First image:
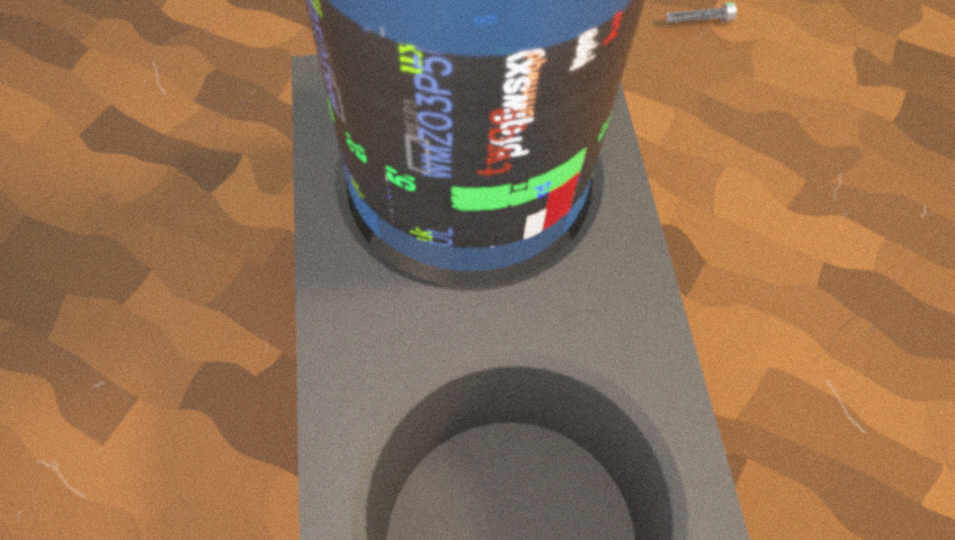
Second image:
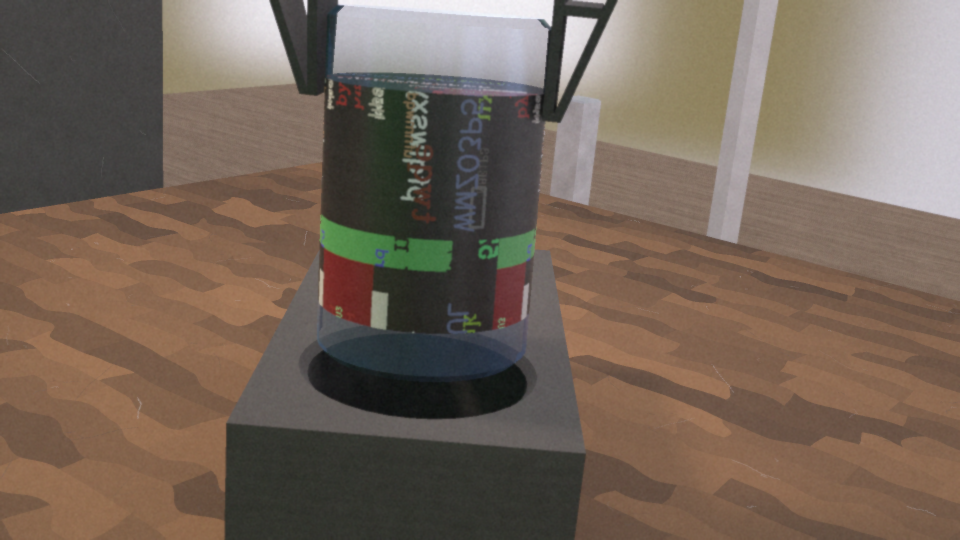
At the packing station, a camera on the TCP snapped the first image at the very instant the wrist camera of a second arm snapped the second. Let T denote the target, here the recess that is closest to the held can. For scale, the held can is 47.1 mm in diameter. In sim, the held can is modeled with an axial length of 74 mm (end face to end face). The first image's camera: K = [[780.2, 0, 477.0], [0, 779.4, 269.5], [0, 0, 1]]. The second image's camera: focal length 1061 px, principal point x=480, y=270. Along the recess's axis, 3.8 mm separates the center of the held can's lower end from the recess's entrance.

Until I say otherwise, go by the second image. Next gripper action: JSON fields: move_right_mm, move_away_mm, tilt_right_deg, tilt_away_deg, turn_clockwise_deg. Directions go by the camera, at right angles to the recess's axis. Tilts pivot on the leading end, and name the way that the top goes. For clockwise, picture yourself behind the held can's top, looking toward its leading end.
{"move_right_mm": -0.3, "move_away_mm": -1.4, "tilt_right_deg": 1, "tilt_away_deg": -4, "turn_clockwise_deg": 0}
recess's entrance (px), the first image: x=469, y=171
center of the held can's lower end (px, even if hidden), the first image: x=468, y=166
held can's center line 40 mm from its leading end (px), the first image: x=473, y=19
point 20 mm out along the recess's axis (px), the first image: x=468, y=105
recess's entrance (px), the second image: x=418, y=366
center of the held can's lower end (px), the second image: x=421, y=348
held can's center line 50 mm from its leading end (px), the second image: x=434, y=127
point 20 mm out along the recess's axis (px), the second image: x=425, y=282
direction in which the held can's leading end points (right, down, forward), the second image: [-0.07, 0.97, 0.25]
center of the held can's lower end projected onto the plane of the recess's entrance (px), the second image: x=420, y=363
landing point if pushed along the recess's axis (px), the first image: x=469, y=177

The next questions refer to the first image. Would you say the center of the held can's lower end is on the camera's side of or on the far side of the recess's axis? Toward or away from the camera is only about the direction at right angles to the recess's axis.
camera's side
